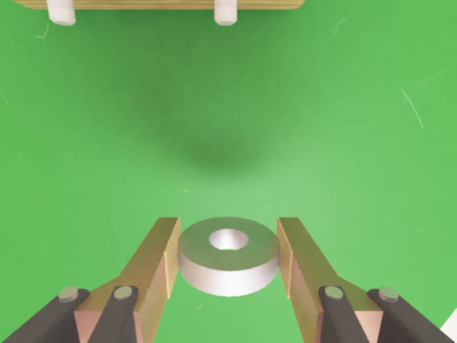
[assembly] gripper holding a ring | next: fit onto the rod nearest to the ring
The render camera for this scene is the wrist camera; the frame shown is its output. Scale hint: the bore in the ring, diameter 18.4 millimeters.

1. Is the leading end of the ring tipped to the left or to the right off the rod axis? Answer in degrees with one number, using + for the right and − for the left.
+1
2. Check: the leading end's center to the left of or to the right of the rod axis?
right
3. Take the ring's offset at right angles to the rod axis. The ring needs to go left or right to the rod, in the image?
Left
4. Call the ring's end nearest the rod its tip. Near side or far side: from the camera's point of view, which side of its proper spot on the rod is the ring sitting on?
Far side
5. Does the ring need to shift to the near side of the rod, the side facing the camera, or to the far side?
near
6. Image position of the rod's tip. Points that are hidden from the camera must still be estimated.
[225, 23]
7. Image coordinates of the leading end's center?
[228, 238]
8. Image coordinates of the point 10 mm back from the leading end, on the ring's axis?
[228, 257]
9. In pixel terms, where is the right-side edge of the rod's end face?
[233, 23]
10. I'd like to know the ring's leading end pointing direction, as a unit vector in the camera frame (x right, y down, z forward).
[0.02, -0.96, -0.28]
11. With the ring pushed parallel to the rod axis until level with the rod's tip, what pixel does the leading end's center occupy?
[228, 27]
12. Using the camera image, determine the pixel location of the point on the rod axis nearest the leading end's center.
[226, 245]
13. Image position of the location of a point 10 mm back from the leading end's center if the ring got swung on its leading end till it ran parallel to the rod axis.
[228, 257]
